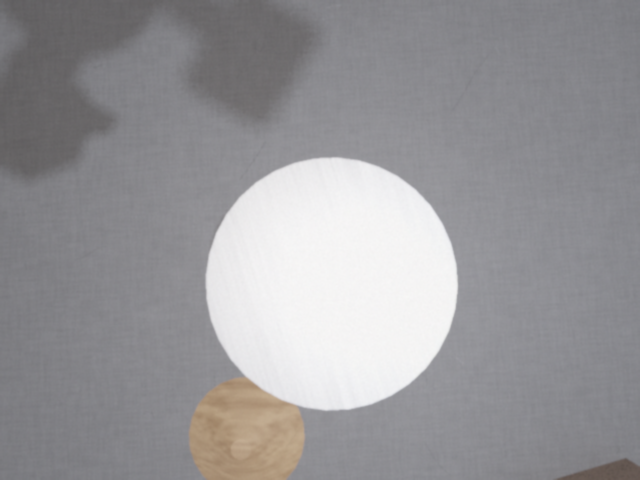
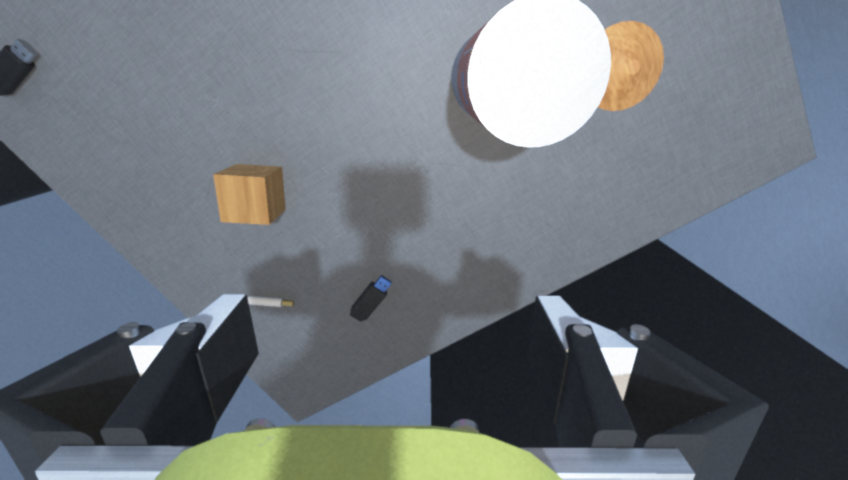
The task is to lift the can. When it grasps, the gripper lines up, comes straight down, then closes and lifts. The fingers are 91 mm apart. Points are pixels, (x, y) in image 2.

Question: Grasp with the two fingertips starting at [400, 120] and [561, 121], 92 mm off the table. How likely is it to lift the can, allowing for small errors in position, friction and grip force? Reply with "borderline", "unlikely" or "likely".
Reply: unlikely
